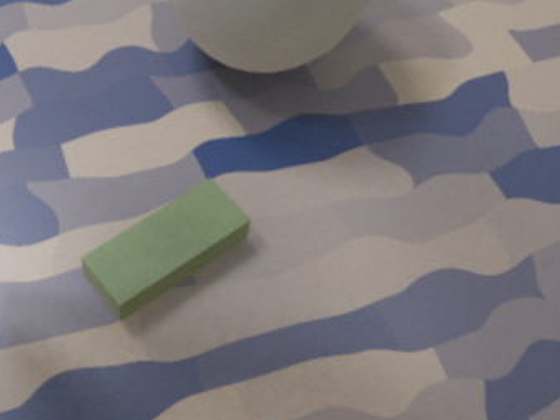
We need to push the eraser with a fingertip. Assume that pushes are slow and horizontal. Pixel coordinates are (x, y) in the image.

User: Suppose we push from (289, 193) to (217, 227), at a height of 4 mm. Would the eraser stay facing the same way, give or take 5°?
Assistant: Yes.
